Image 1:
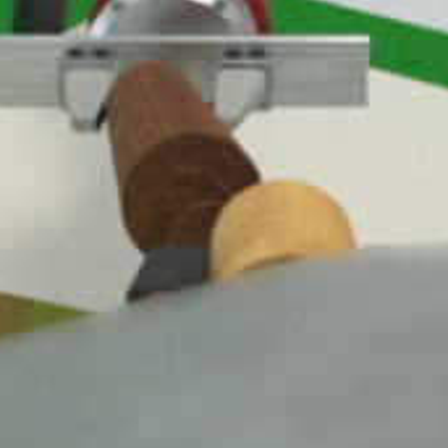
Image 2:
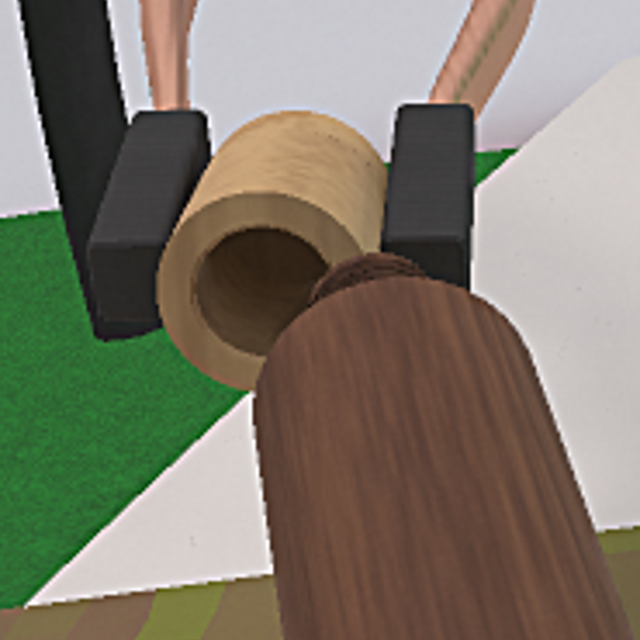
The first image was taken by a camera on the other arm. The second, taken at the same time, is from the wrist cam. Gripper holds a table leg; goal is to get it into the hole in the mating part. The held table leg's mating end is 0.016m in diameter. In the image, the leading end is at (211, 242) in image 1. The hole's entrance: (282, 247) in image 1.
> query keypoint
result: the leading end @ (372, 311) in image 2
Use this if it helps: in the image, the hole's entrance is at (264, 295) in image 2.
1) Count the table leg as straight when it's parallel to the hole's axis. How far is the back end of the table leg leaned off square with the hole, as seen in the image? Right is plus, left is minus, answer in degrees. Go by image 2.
11°
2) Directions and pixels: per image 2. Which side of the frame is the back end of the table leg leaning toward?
Right
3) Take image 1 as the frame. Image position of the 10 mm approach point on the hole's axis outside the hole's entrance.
(280, 226)
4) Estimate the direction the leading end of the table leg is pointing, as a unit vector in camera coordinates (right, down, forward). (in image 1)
[0.19, 0.19, -0.96]
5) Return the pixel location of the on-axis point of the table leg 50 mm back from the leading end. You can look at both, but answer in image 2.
(431, 547)
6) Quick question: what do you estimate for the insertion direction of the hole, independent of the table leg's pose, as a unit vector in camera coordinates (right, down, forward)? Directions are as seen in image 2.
[0.00, -0.53, 0.85]
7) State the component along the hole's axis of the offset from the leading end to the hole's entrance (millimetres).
4 mm
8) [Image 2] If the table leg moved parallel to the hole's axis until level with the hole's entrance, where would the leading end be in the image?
(375, 298)
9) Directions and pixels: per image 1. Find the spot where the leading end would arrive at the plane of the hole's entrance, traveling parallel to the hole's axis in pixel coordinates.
(210, 250)
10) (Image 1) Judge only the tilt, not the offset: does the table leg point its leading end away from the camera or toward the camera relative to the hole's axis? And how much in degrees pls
toward, 3°
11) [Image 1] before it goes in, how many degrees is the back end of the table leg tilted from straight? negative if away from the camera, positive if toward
-3°
